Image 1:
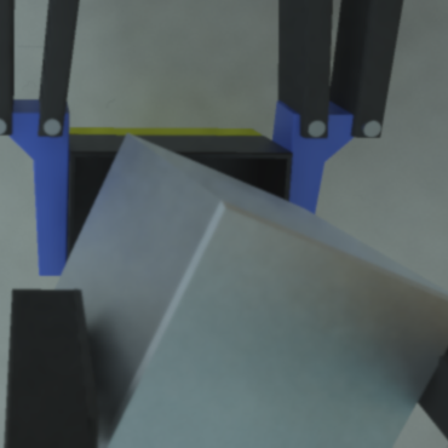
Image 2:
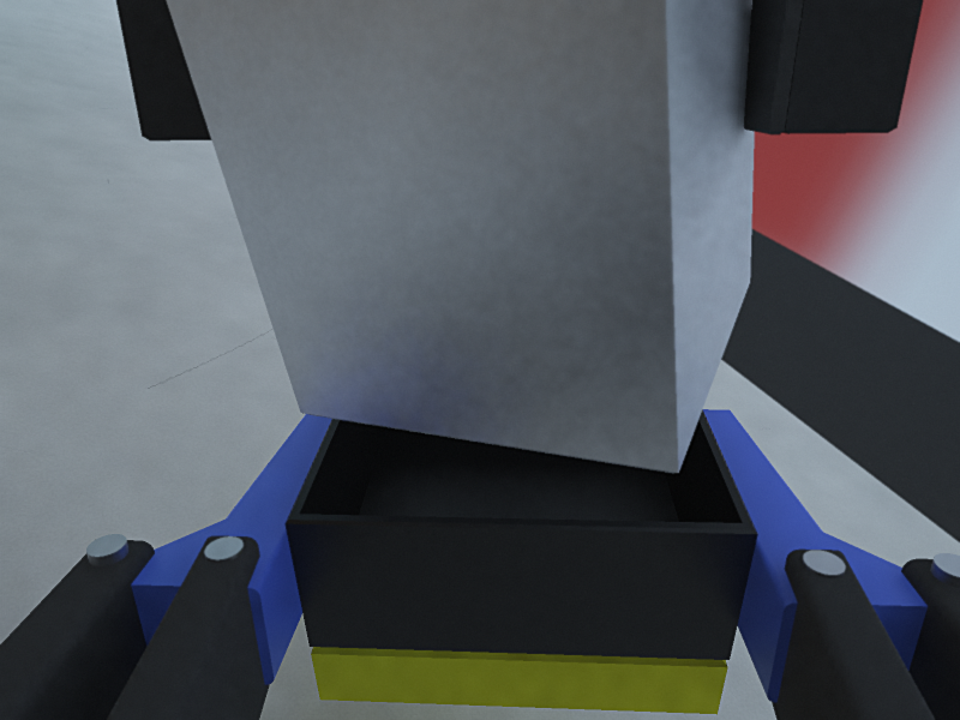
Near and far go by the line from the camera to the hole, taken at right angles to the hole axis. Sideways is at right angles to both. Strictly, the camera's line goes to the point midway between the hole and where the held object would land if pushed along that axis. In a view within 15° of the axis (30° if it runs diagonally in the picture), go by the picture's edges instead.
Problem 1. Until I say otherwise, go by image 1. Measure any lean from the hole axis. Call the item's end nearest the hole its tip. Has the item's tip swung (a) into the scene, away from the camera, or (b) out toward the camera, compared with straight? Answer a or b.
b

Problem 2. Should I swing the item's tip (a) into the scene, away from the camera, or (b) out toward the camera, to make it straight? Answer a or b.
a

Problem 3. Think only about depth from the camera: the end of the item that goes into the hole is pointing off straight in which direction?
Toward the camera

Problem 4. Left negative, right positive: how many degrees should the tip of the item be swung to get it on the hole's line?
7°

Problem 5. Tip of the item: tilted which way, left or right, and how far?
7° to the left

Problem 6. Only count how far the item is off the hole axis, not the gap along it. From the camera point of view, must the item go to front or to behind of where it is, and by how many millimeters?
To behind, 5.5 mm

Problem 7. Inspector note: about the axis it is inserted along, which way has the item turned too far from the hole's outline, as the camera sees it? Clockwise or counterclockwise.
clockwise

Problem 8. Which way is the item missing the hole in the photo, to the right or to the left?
It's missing it to the left.

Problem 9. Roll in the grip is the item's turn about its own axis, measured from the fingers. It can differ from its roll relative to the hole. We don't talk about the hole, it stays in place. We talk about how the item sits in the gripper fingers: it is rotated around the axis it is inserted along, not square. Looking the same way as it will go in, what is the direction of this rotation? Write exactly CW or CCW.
CW

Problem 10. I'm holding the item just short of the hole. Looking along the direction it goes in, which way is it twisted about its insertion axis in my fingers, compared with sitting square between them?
Clockwise

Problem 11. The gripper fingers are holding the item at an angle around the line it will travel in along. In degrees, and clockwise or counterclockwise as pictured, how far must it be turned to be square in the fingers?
24 degrees, counterclockwise
